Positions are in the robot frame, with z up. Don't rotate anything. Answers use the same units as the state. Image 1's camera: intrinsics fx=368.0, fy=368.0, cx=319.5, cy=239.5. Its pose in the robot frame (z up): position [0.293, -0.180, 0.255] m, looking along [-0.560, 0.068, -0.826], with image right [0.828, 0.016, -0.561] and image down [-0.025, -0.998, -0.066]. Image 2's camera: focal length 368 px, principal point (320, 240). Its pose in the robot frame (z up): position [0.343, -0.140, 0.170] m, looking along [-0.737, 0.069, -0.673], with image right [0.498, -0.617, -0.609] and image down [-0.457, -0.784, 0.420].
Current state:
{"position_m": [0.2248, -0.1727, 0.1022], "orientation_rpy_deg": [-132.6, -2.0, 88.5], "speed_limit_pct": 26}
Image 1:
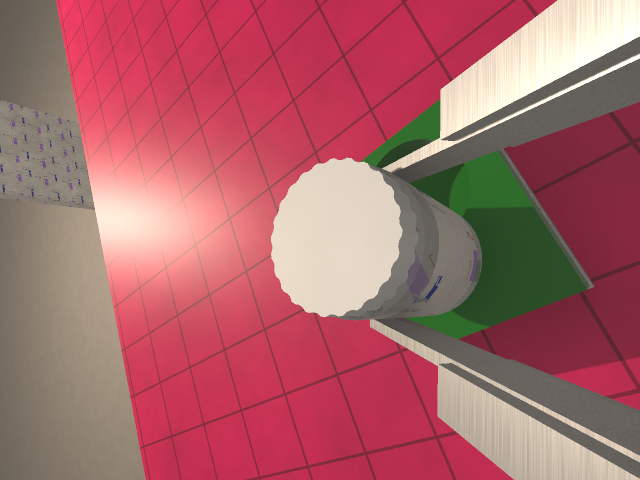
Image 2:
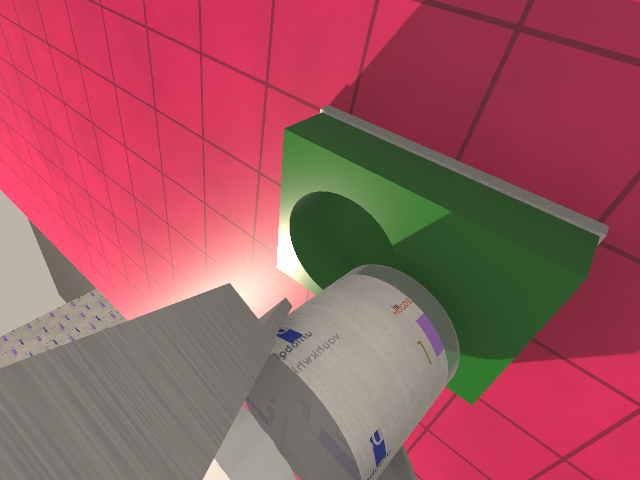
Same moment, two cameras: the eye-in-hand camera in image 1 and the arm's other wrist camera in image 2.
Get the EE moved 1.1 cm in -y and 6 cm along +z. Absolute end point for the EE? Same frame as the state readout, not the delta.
[0.2248, -0.1837, 0.1622]
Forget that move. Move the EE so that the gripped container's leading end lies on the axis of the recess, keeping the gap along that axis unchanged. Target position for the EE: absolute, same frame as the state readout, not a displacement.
[0.2148, -0.1349, 0.1028]
